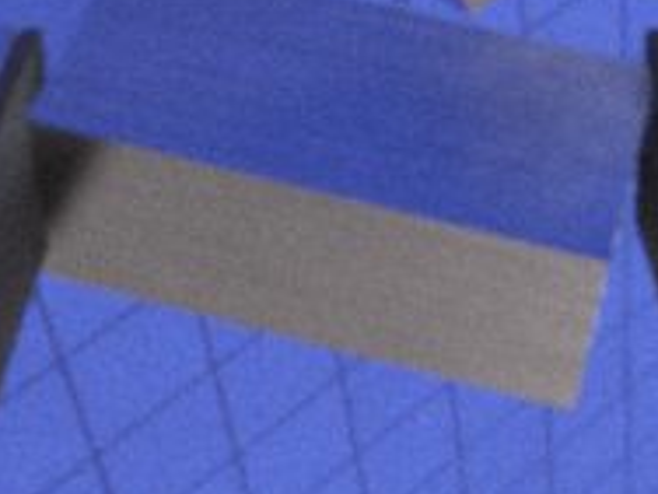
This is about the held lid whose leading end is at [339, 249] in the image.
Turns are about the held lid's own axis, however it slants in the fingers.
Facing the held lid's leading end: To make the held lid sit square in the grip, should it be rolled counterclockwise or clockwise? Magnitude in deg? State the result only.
16° clockwise

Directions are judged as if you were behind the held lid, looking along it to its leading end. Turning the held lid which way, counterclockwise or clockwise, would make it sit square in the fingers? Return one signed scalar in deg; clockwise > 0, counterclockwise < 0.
-16
